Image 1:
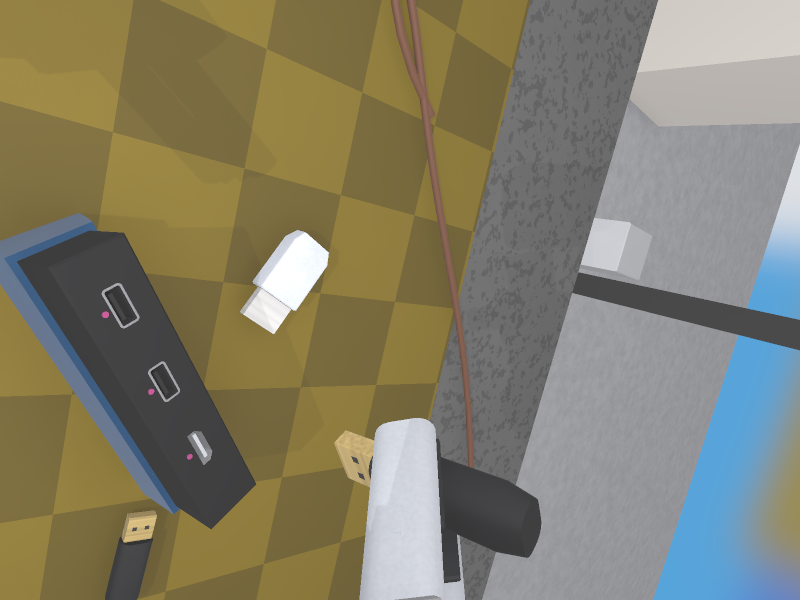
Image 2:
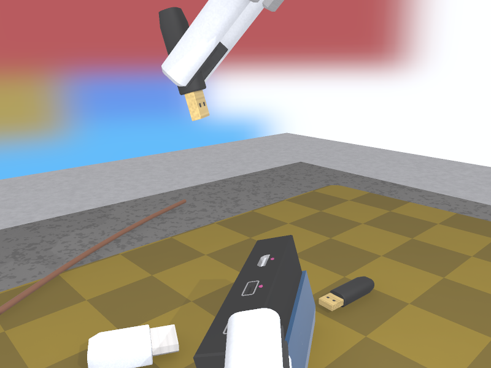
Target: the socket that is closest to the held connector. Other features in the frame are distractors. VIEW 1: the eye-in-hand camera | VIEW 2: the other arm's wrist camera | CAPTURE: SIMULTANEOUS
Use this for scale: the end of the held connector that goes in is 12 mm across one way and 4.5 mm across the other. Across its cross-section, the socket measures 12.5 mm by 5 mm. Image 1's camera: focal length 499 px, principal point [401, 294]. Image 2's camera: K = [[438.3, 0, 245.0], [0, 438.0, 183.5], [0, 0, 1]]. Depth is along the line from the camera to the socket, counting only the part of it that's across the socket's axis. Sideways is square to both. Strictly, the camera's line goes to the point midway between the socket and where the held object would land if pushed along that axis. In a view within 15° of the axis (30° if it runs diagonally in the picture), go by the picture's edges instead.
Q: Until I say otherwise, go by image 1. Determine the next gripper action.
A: It's lined up and straight, so slide it straight in.
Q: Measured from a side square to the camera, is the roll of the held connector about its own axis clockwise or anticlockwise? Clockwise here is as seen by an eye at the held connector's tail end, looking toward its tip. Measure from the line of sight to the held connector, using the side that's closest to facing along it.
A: clockwise
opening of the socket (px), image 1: [164, 381]
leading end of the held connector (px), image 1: [346, 454]
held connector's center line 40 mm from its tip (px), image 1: [497, 514]
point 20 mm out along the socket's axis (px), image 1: [196, 394]
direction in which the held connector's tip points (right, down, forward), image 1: [-0.80, -0.10, 0.59]
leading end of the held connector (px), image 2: [201, 118]
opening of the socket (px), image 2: [250, 288]
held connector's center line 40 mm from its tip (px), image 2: [174, 27]
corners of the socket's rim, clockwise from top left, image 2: [248, 282], [258, 281], [252, 293], [242, 295]
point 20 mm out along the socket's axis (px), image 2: [239, 250]
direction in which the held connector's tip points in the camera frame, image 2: [0.26, 0.94, 0.21]
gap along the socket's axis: 85.2 mm
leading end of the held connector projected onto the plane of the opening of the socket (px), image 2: [250, 288]
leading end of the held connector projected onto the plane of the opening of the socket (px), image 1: [164, 381]
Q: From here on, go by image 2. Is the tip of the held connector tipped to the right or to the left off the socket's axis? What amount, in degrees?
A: 0°
